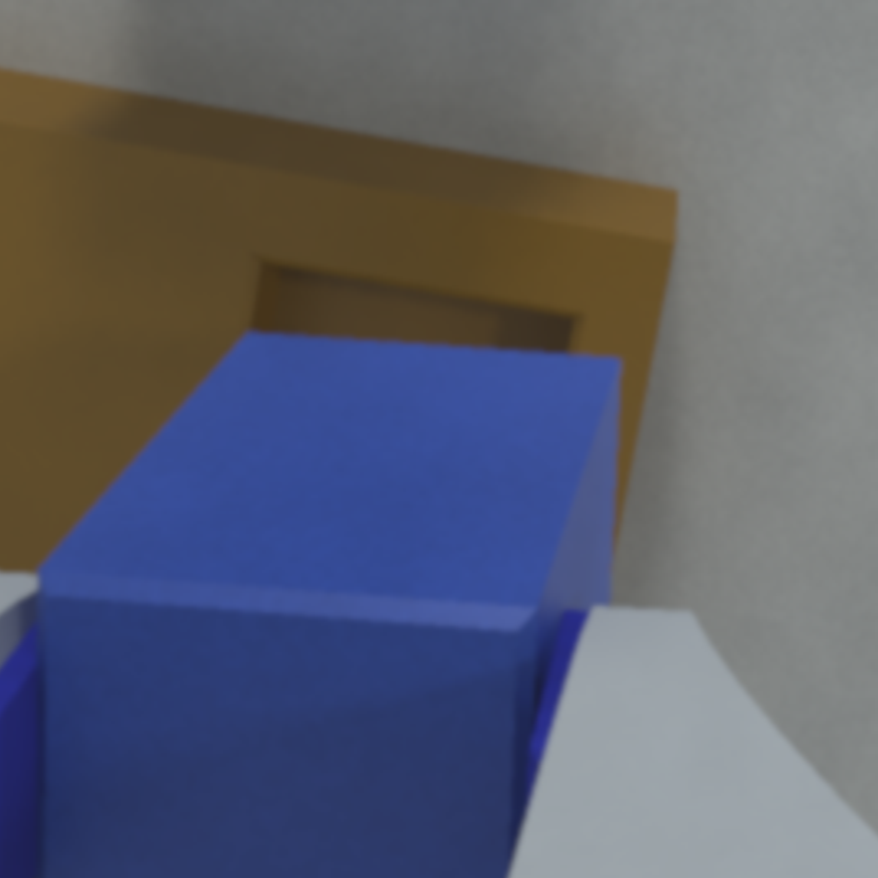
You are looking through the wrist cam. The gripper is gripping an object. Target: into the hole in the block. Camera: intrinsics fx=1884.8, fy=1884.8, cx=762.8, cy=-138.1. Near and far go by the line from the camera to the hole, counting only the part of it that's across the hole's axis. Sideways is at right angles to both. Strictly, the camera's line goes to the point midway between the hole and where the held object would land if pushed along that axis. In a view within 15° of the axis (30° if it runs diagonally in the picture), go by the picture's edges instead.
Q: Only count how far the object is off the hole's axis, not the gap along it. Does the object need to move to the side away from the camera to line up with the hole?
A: Yes
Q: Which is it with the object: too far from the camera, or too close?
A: Too close to the camera, 12.5 mm.
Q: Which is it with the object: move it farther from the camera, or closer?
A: Move it farther from the camera, 12.5 mm.
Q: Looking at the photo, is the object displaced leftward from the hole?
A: No
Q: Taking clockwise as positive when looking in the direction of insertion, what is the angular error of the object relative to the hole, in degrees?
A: -8°
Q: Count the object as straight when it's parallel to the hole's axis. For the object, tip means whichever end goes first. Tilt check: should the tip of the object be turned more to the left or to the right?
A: left
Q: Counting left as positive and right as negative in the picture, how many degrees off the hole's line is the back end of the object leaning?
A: 4°
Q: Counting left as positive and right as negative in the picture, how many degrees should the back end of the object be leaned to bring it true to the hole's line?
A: -4°
